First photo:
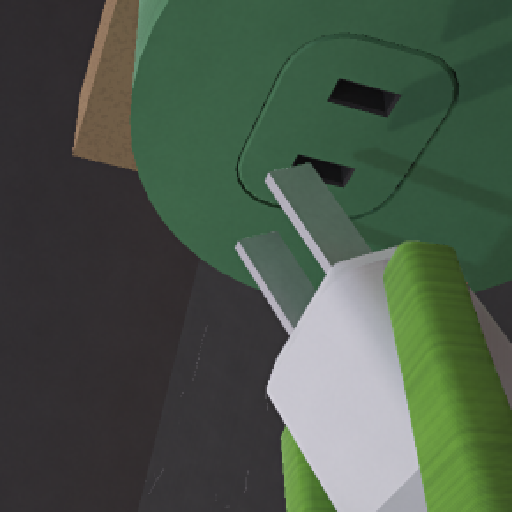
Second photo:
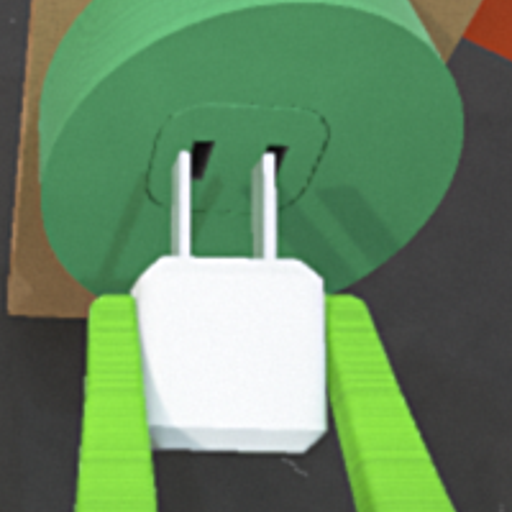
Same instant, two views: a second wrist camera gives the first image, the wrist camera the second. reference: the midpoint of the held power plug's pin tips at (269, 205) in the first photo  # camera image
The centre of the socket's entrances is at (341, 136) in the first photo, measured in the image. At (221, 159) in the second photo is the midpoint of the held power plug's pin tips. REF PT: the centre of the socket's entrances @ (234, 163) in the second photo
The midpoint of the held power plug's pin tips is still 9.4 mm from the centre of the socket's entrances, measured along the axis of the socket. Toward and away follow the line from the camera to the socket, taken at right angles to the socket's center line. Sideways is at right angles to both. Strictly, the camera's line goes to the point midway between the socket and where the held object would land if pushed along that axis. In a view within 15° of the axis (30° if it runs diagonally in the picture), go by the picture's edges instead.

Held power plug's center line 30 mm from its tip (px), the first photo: (391, 390)
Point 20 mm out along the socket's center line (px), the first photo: (353, 247)
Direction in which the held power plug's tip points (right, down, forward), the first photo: [-0.41, -0.82, 0.40]
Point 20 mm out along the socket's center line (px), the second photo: (255, 246)
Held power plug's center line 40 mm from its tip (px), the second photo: (223, 417)
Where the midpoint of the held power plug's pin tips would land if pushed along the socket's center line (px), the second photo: (212, 122)
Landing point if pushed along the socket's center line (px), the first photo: (268, 156)
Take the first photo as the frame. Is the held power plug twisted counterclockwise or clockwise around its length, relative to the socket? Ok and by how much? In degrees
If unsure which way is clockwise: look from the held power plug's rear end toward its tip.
Counterclockwise, 4°
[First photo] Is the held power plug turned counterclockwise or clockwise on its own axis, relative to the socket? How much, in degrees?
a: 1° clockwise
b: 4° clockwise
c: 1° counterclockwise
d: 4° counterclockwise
d
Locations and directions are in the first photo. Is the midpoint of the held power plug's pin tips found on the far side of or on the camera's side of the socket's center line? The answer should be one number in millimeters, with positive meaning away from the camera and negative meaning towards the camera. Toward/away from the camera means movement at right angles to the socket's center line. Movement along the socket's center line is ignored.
2
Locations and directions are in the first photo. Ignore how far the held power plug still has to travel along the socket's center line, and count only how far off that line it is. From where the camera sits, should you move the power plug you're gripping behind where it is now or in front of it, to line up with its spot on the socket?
In front
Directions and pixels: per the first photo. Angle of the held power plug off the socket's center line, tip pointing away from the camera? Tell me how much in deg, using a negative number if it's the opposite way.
-14
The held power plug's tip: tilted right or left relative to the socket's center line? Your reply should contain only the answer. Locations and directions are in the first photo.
Left
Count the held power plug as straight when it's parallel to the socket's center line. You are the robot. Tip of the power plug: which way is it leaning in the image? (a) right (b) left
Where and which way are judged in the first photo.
b
